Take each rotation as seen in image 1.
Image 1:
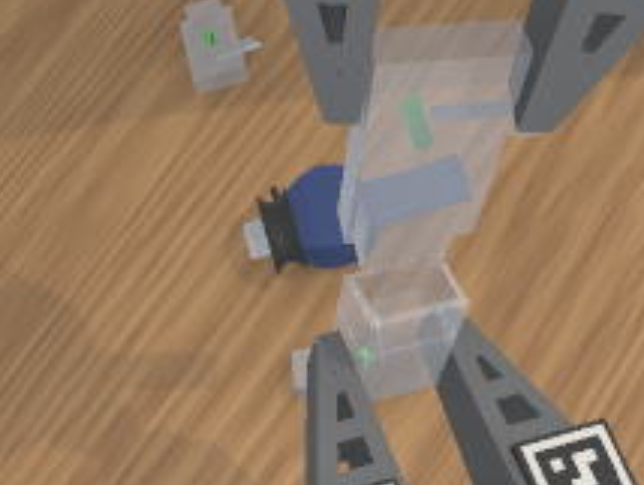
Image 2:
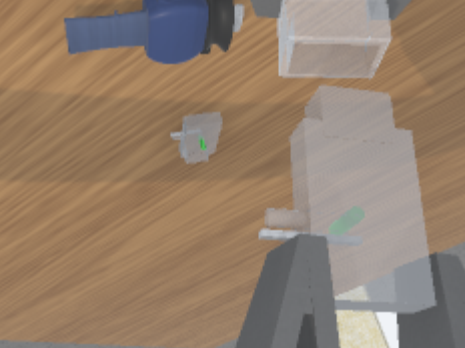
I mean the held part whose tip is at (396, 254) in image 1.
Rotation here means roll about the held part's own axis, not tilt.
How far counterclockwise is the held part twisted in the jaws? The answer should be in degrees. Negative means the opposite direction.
10
